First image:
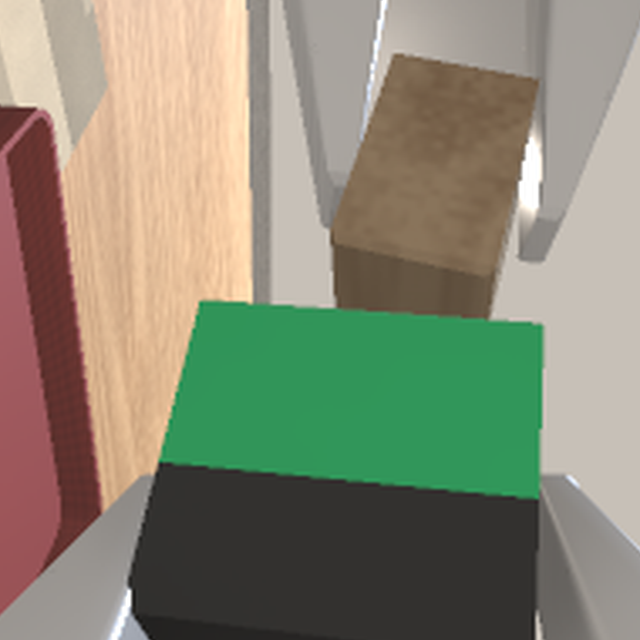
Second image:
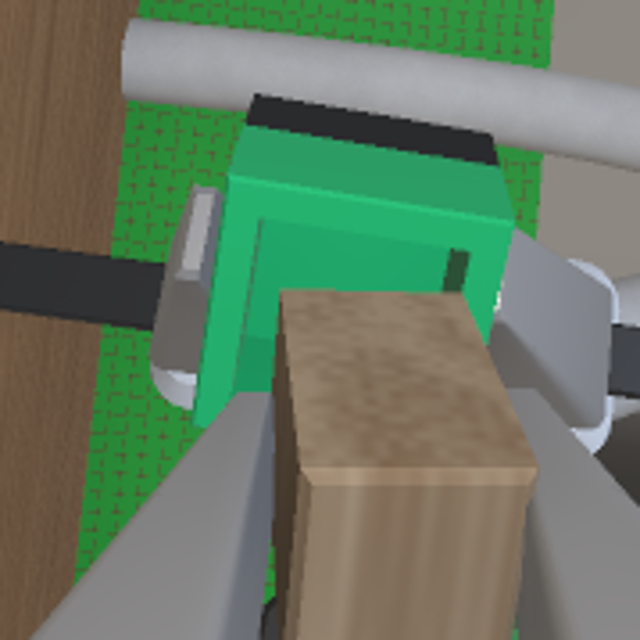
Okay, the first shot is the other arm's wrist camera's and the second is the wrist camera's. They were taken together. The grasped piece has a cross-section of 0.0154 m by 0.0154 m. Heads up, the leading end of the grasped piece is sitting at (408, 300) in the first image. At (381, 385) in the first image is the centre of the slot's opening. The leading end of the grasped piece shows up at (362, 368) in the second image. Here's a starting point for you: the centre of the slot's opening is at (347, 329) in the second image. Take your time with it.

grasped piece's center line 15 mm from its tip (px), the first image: (442, 180)
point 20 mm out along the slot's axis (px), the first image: (405, 201)
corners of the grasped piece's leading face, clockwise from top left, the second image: (288, 293), (450, 297), (432, 439), (275, 439)
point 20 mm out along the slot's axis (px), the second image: (340, 462)
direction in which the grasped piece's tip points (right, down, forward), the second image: [-0.15, -0.29, 0.95]
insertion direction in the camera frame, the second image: [-0.01, -0.30, 0.95]
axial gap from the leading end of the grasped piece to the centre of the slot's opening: 10.0 mm
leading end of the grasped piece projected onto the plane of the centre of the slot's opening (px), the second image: (364, 310)
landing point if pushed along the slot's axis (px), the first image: (396, 397)
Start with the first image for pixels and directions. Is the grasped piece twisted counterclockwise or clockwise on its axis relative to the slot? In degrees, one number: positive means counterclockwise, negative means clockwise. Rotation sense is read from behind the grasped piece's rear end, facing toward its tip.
4
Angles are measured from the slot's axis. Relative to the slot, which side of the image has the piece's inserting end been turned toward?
Left
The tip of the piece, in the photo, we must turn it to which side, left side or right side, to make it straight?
right
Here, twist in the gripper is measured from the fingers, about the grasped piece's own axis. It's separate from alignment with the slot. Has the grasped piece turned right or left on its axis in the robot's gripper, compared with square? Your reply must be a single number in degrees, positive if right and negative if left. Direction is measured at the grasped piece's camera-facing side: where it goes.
-6
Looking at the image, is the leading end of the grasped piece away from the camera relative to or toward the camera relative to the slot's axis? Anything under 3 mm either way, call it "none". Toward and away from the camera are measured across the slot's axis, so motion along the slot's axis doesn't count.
none
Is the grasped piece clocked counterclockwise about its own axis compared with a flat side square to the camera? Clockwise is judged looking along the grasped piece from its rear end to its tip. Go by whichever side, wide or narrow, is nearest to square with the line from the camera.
no
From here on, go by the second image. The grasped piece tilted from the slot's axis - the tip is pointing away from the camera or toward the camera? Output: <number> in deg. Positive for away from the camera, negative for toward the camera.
1
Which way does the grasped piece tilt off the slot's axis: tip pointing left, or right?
left
